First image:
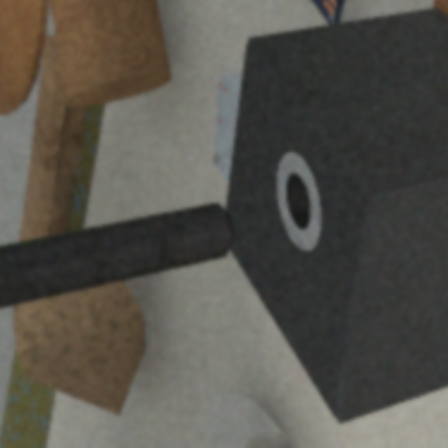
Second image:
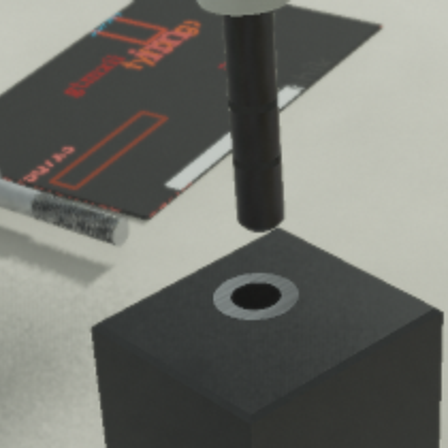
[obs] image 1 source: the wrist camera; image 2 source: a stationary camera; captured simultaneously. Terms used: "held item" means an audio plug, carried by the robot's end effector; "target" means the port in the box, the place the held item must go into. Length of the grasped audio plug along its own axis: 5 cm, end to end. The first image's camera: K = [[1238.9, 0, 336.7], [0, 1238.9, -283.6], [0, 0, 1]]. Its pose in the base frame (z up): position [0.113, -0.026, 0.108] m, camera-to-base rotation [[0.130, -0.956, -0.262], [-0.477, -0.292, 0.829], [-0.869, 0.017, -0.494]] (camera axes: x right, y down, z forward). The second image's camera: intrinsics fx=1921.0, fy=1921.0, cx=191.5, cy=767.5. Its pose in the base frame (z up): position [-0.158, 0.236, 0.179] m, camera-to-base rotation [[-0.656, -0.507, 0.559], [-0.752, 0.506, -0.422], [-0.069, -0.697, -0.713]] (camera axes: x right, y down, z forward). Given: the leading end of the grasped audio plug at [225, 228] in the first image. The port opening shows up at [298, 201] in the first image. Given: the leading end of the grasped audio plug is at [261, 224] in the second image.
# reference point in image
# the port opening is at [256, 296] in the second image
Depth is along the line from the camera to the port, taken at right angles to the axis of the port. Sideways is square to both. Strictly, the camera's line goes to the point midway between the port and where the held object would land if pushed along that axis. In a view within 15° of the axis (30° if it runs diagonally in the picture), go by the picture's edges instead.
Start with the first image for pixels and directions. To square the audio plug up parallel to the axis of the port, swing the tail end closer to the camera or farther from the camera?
farther

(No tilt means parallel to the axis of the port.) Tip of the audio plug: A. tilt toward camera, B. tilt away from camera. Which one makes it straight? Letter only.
A

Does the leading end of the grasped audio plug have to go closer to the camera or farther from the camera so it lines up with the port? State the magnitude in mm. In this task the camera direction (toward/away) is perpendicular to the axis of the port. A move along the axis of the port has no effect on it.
0.7 mm farther

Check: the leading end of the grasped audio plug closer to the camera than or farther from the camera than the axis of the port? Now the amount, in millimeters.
0.7 mm closer

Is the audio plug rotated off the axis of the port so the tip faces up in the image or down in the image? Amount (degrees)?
1° down

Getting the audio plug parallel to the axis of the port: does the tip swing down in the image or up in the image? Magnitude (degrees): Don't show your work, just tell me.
1° up

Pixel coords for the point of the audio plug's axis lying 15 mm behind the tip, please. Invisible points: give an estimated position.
[107, 253]

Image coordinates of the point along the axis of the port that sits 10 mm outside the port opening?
[225, 218]

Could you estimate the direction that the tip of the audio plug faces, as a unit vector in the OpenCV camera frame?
[0.85, 0.03, 0.53]

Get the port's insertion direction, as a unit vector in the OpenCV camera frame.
[0.87, -0.02, 0.49]

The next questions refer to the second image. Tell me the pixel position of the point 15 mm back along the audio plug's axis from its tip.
[254, 115]

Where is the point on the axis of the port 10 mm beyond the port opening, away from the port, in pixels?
[252, 230]

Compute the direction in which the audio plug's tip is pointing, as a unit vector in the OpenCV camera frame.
[0.09, 0.73, 0.67]

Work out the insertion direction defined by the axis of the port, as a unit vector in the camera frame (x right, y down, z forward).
[0.07, 0.70, 0.71]

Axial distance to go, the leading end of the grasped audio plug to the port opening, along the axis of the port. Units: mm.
10.5 mm

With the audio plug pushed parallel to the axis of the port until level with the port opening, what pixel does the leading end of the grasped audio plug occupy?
[264, 293]

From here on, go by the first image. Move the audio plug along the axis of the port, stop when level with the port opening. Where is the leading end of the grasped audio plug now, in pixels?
[302, 210]
